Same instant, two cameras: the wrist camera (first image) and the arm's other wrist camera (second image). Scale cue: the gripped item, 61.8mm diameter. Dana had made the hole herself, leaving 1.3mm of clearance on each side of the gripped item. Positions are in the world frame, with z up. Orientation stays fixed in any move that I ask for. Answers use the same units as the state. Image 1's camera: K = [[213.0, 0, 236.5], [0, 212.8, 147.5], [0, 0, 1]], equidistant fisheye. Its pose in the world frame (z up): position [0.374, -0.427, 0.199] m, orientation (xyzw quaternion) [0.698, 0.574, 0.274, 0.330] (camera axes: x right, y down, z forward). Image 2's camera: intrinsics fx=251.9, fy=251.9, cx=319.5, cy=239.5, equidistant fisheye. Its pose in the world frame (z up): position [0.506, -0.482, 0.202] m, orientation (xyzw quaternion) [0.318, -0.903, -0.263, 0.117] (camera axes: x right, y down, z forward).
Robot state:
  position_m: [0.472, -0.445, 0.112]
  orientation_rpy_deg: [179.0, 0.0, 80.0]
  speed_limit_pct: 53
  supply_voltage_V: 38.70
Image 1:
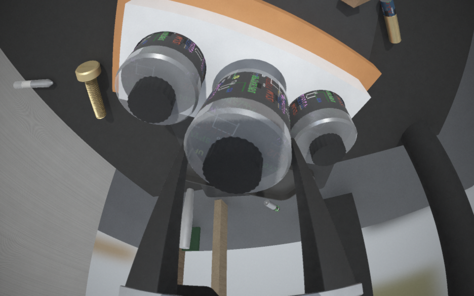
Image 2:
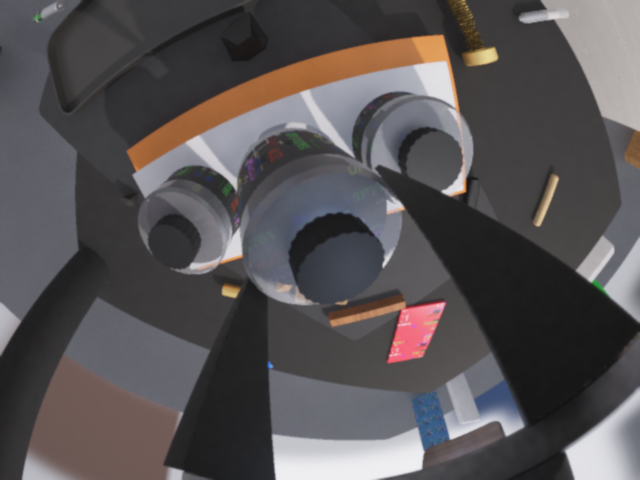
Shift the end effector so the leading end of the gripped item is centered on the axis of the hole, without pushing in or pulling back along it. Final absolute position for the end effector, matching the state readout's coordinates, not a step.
[0.471, -0.445, 0.112]
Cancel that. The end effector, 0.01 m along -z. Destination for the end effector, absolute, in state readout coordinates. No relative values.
[0.472, -0.445, 0.102]
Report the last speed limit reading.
53%
